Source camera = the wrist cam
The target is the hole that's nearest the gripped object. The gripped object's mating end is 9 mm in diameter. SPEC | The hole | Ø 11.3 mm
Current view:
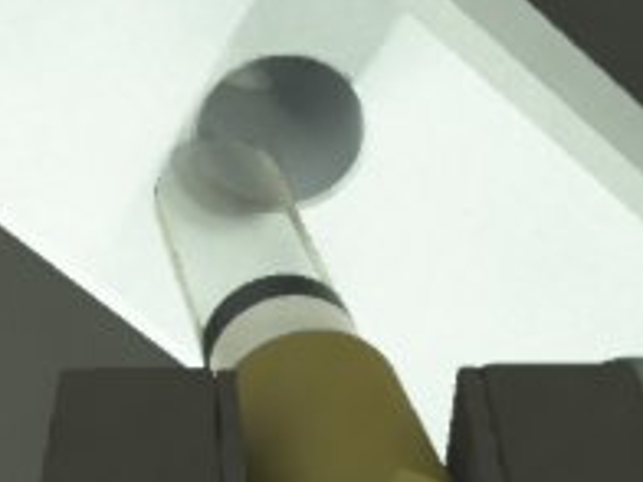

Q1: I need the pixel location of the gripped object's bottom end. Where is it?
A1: x=215, y=192

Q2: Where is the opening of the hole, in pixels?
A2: x=281, y=134

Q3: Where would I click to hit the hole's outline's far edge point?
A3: x=290, y=206

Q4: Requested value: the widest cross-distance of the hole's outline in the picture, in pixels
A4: 170 px

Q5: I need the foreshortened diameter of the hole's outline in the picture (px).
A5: 148 px

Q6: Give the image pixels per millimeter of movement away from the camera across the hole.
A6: 13.2

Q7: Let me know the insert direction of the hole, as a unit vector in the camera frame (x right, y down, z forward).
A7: [0.01, -0.52, 0.85]

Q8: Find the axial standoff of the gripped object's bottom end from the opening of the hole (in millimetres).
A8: 0.7 mm

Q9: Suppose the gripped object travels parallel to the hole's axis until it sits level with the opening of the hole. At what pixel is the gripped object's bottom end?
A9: x=215, y=187

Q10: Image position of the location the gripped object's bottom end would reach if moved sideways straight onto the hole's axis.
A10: x=282, y=139

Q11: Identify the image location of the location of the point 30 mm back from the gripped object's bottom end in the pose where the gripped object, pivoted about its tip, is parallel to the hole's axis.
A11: x=244, y=460

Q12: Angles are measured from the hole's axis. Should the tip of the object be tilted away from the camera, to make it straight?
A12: No

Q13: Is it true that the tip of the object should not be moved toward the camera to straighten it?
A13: No

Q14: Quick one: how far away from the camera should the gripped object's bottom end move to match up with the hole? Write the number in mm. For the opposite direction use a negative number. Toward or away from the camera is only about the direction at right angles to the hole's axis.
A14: -3.3

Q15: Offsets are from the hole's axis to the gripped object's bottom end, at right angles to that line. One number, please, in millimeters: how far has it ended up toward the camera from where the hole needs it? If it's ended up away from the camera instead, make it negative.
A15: -3.3 mm
